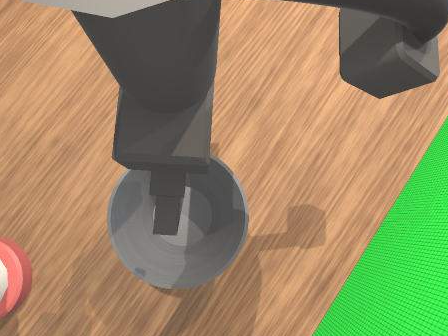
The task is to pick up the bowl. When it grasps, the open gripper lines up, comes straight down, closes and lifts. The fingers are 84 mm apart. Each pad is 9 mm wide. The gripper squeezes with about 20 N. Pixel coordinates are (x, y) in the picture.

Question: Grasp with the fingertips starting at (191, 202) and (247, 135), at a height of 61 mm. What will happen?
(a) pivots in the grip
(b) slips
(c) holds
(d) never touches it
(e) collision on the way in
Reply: d
